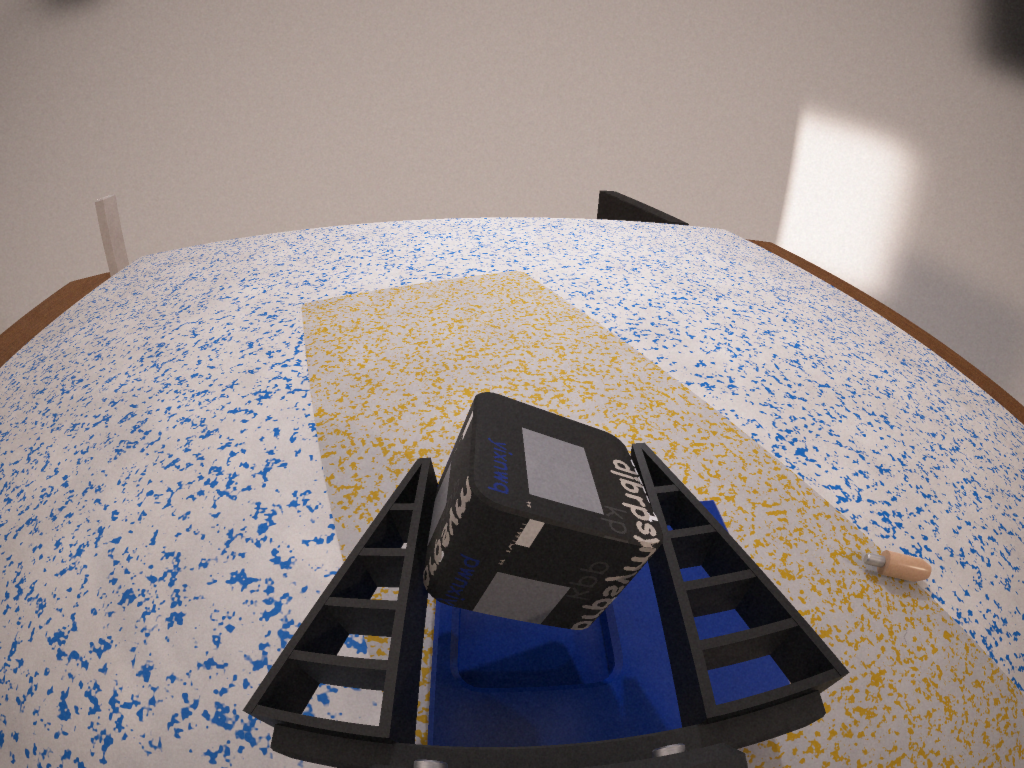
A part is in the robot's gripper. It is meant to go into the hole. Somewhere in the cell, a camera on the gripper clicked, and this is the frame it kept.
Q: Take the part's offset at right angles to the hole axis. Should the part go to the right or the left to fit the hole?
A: It should go to the right.

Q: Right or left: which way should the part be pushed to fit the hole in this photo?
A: It should be pushed to the right.

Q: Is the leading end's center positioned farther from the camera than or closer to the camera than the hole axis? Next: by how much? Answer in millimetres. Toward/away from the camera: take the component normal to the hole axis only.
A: 4.4 mm farther

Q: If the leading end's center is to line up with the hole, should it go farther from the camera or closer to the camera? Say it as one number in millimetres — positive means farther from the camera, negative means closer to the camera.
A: -4.4

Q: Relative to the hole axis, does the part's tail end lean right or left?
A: right

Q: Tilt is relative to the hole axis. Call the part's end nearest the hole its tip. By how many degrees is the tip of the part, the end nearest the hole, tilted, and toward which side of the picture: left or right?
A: 20° to the left

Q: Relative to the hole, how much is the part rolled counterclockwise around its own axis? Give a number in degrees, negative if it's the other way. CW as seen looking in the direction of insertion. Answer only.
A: -1

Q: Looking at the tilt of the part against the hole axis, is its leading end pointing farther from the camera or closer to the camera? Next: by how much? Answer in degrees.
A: 10° closer

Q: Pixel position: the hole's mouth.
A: x=534, y=616

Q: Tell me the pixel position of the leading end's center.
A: x=509, y=552

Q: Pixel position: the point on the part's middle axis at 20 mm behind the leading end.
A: x=542, y=499

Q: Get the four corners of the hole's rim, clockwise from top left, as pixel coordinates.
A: x=461, y=556, x=596, y=554, x=620, y=677, x=456, y=685

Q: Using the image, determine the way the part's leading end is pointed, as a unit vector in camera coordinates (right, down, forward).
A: [-0.39, 0.83, 0.39]

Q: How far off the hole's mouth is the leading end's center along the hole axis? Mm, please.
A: 25.6 mm

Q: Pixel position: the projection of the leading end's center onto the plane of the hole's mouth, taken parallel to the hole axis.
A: x=506, y=600

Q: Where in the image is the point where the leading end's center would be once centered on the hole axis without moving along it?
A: x=542, y=570

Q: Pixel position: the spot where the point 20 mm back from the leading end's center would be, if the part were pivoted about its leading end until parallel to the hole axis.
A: x=513, y=502

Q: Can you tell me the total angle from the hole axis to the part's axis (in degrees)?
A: 22
